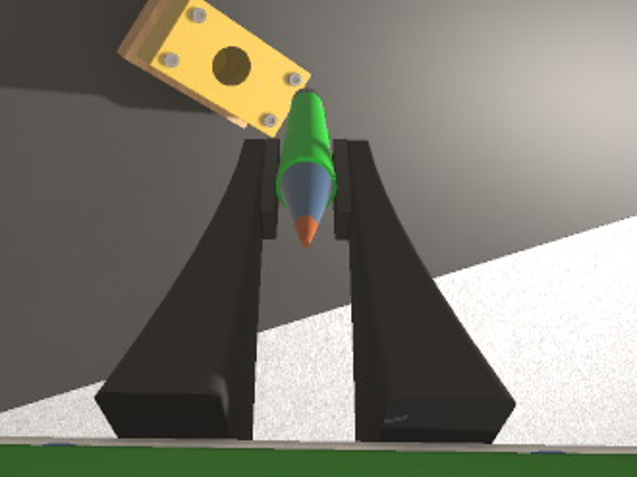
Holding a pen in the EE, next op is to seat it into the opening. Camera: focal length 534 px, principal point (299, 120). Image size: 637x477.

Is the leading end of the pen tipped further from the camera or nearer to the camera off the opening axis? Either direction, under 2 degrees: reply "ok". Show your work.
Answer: Leading end at (306, 101)
50 mm back along its center line: (306, 139)
If it were straight, that would be at (402, 139)
The difference has a component of 79.1 px nearer to the camera
At about 4.14 px/mm, that's 79.1 / 4.14 = 19.1 mm
Its rear end leans asin(19.1 / 50) = 22° that way, so its leading end points further from the camera
Answer: further
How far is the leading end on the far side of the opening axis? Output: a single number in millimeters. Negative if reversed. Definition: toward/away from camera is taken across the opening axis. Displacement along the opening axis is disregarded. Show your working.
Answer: Leading end at (306, 101), opening at (231, 66)
Gap along the axis ≈ 52.1 mm
Pushed straight in, it lands at (251, 80)
Its miss has a component of 23.5 px further from the camera
Scale that way ≈ 2.53 px/mm
Offset = 23.5 / 2.53 = 9.3 mm
Answer: 9.3
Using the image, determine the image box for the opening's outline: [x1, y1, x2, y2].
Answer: [212, 46, 250, 86]
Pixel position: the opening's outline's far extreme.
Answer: (249, 73)
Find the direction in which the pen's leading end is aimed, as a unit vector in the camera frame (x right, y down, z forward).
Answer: [0.01, -0.19, 0.98]
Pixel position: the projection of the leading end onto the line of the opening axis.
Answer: (282, 84)
